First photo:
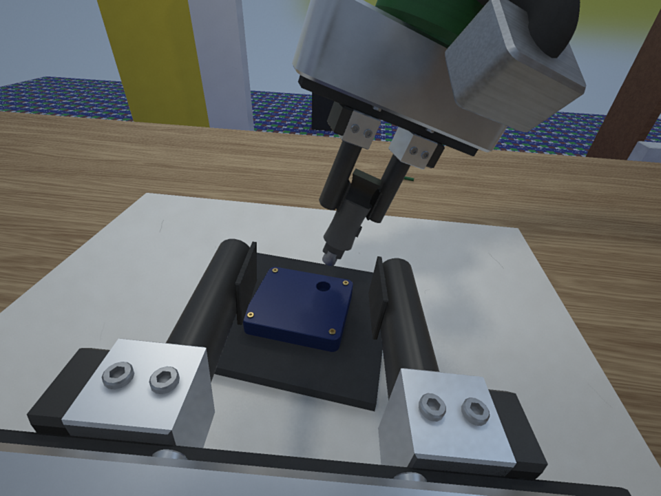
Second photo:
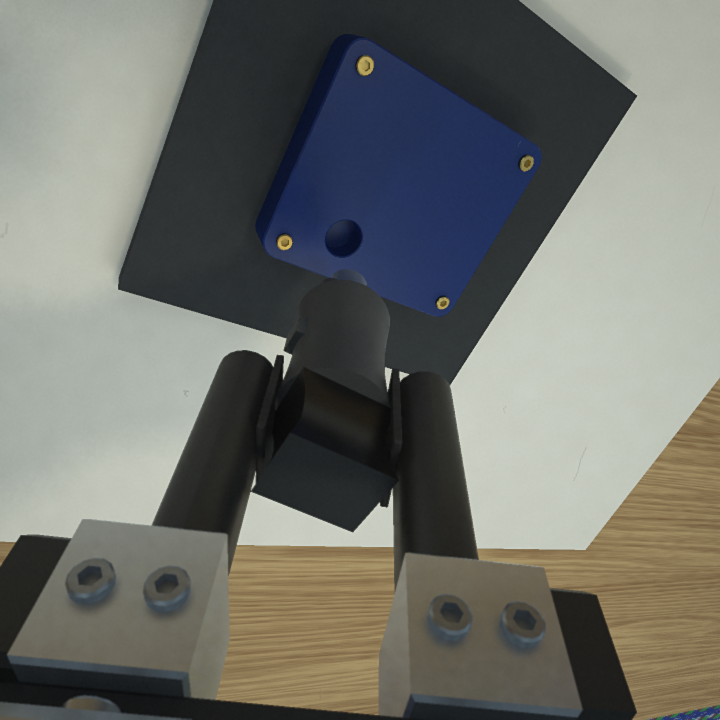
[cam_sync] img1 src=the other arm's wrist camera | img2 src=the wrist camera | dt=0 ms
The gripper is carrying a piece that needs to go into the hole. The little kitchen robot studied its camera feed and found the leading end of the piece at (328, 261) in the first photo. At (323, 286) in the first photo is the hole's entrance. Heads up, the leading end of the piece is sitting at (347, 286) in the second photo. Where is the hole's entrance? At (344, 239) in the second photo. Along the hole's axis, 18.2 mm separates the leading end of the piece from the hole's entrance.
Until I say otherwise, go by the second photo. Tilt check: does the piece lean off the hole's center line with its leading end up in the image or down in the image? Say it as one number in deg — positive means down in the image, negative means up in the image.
-0.3
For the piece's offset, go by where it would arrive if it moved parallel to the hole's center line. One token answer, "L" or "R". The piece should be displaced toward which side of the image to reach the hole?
R
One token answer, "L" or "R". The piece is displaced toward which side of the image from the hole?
L
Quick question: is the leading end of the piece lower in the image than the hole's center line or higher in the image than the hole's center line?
lower
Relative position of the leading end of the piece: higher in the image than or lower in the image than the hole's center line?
lower
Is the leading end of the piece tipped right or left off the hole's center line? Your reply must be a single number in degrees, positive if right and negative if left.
20.1
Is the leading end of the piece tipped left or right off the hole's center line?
right
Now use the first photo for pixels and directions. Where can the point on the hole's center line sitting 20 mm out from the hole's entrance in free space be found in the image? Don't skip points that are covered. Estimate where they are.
(324, 265)
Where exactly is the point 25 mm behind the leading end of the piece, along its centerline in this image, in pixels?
(341, 233)
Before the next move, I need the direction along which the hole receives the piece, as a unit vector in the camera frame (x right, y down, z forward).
[-0.04, 0.80, 0.60]
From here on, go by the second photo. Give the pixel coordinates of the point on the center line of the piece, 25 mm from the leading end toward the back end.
(341, 338)
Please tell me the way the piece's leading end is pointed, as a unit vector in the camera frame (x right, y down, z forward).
[0.04, -0.56, 0.83]
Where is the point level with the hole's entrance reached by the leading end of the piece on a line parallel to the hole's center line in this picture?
(328, 258)
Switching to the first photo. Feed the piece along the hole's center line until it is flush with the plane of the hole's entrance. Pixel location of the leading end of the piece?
(327, 280)
